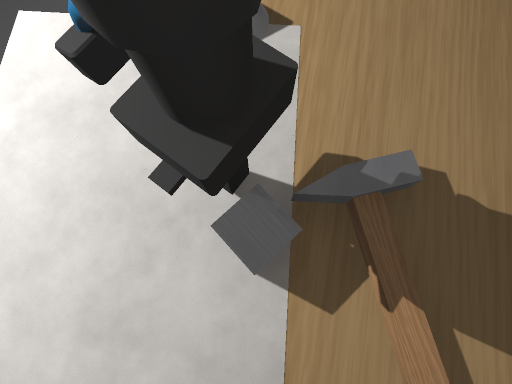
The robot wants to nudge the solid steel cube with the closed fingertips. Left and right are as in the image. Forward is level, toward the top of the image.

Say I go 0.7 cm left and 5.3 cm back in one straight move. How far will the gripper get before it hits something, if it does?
About 2.5 cm
